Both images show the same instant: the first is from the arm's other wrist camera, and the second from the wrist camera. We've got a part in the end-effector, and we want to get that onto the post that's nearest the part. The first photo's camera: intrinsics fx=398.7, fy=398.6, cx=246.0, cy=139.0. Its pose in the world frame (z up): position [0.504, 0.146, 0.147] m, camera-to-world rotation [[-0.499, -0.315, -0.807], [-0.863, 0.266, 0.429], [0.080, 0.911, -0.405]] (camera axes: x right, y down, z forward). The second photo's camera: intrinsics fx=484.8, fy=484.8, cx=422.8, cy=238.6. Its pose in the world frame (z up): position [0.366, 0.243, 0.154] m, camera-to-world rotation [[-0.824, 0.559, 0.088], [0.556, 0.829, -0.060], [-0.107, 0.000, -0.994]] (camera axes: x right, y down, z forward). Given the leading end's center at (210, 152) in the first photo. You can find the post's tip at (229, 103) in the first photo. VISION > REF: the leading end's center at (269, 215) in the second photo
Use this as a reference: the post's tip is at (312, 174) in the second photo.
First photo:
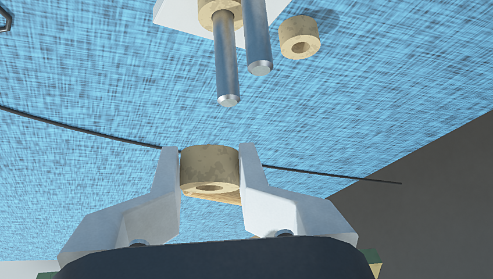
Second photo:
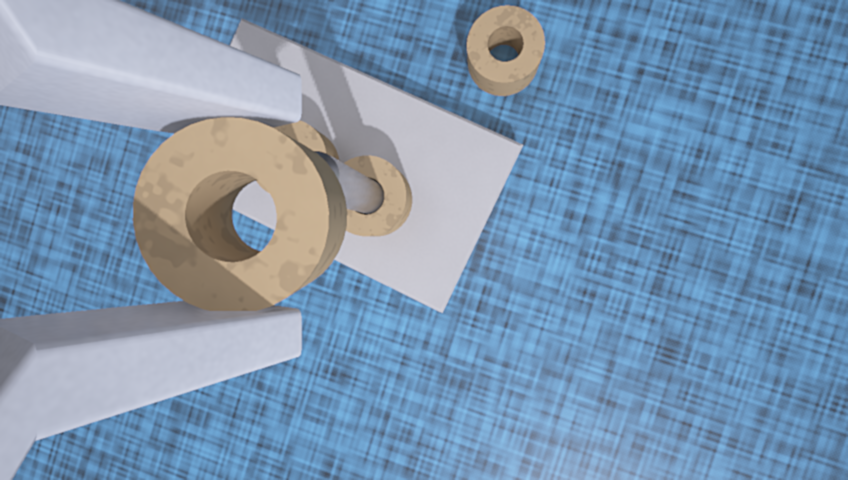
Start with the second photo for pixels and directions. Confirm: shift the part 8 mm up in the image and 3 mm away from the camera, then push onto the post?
Not yet. Swing the part's tail end 7° away from the camera, pivoting on its leading end. Then make that move, and push it straight on.
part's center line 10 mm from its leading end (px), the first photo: (209, 178)
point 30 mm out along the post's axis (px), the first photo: (234, 173)
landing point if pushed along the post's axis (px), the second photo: (317, 220)
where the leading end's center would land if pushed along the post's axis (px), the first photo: (207, 104)
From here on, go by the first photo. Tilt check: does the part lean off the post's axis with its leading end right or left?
right
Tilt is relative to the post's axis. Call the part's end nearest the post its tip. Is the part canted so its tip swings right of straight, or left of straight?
Right
